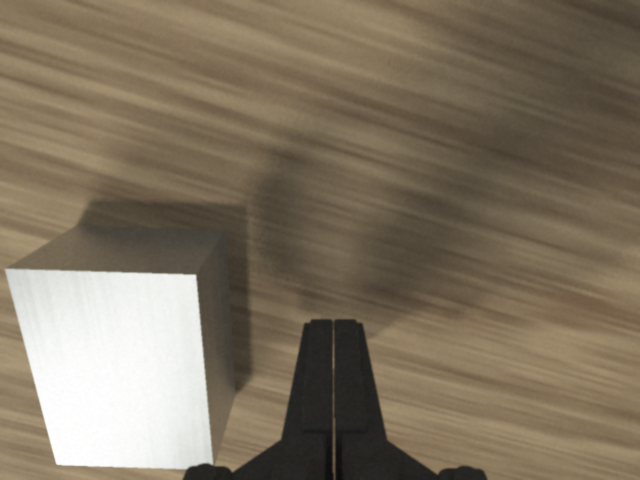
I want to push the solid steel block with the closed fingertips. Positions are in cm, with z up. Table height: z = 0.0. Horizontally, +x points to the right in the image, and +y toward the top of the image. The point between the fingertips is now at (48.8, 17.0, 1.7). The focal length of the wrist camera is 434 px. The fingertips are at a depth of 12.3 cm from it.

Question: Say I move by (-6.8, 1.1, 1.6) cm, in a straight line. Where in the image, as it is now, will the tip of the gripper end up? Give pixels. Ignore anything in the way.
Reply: (57, 354)

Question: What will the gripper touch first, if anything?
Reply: The solid steel block
